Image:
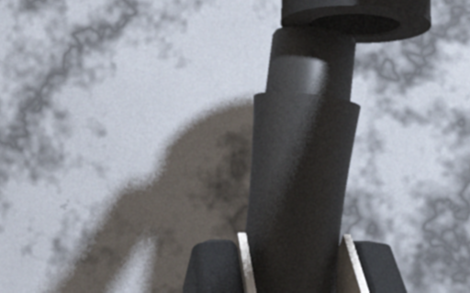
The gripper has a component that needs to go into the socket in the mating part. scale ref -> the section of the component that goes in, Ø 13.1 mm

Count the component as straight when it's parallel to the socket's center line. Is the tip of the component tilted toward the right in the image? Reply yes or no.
yes
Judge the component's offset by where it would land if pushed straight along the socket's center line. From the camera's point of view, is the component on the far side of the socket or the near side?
The far side
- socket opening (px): (355, 26)
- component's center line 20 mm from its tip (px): (300, 165)
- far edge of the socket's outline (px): (354, 36)
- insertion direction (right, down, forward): [0.01, -0.96, 0.26]
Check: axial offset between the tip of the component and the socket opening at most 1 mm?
yes
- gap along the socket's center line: 0.7 mm
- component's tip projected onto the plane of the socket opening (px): (314, 32)
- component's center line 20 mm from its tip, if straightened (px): (311, 165)
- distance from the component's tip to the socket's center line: 7.6 mm
